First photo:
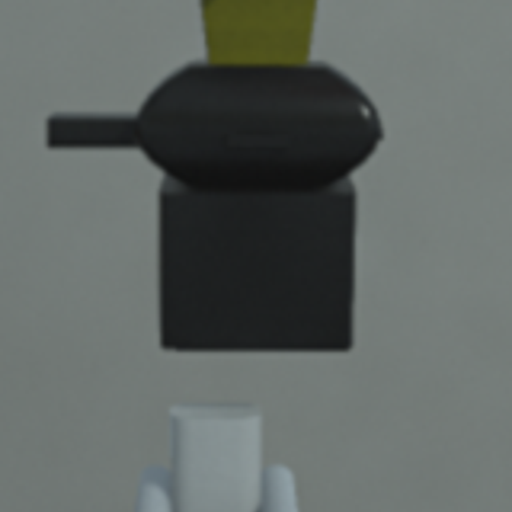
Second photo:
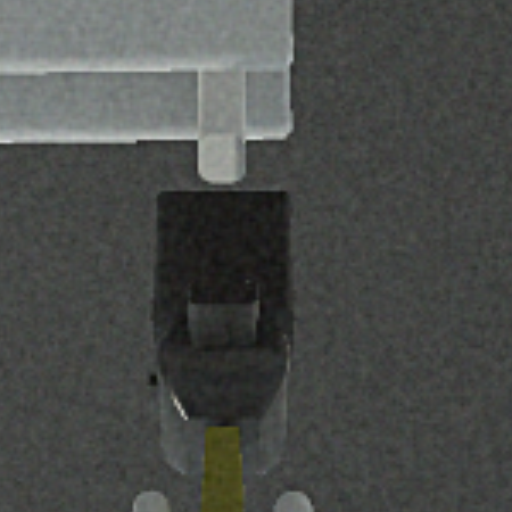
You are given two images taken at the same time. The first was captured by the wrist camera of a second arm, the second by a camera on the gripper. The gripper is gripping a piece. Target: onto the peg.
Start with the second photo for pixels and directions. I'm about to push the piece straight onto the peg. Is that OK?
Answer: Not yet. Move the piece 3 mm nearer to the camera. Then slide it straight on.
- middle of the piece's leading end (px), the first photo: [255, 333]
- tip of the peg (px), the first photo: [215, 410]
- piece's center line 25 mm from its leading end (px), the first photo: [258, 35]
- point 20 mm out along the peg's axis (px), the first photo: [215, 180]
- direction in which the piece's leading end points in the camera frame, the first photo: [0.00, 0.97, 0.24]
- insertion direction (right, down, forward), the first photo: [0.00, 0.97, 0.24]
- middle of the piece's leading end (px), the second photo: [224, 237]
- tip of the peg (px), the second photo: [221, 159]
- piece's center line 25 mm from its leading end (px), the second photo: [222, 469]
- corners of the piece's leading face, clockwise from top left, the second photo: [155, 188], [292, 189], [287, 281], [161, 281]
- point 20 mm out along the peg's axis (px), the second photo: [220, 335]
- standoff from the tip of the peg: 7 mm
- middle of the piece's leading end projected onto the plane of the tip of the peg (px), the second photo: [224, 180]
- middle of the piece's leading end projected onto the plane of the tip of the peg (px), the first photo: [255, 409]
